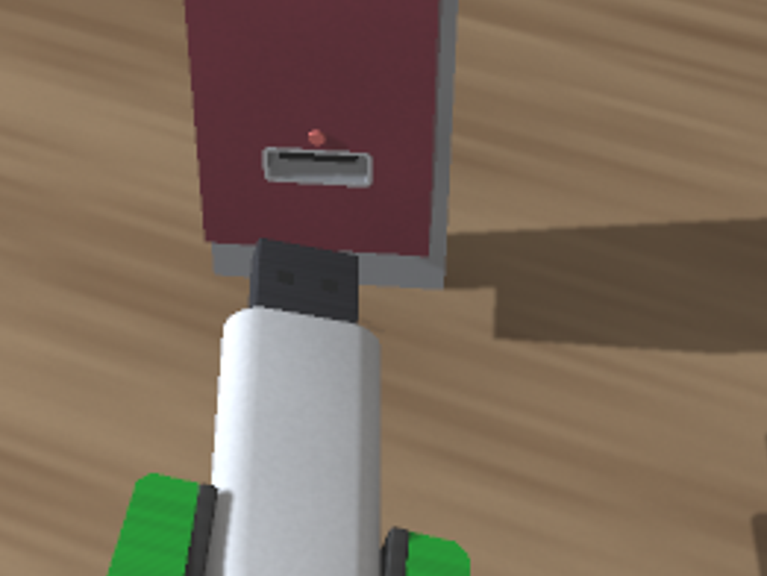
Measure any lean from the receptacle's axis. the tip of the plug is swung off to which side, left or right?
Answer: left
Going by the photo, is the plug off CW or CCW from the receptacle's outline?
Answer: It's off 14.5° CW.
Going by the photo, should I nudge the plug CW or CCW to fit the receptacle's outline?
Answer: Nudge it 14.5° CCW.
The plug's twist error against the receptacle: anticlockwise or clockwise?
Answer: The twist error is clockwise.
